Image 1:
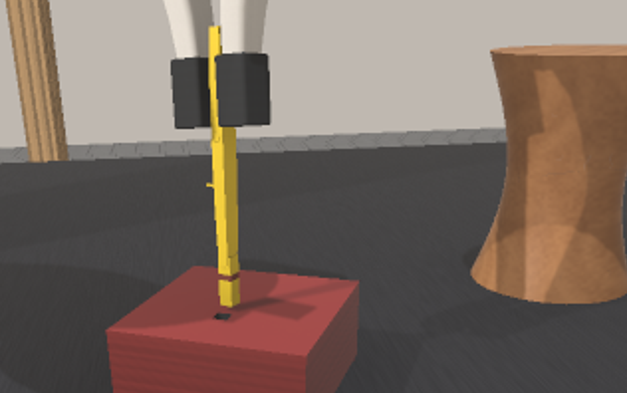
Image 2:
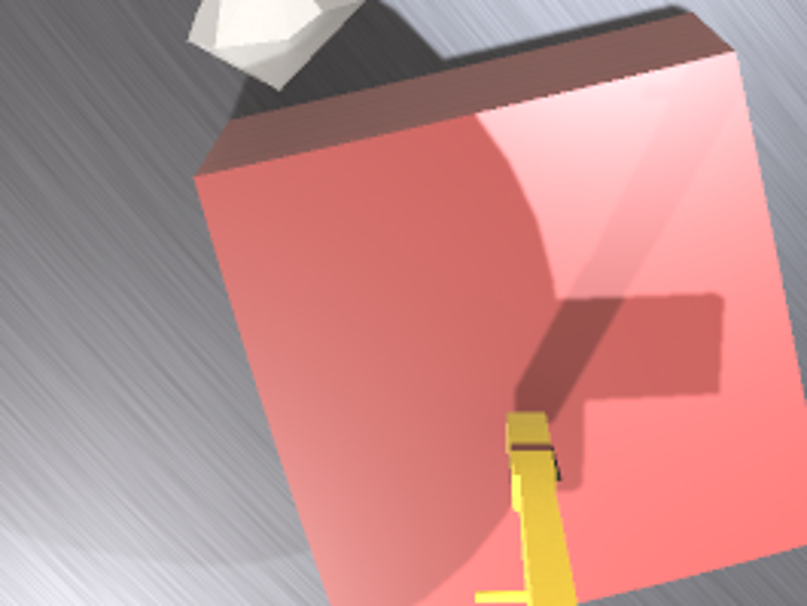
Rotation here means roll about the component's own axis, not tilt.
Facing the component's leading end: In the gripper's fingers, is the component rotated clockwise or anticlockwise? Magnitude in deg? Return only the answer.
0°
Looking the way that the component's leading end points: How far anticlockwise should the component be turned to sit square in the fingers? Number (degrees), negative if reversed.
0
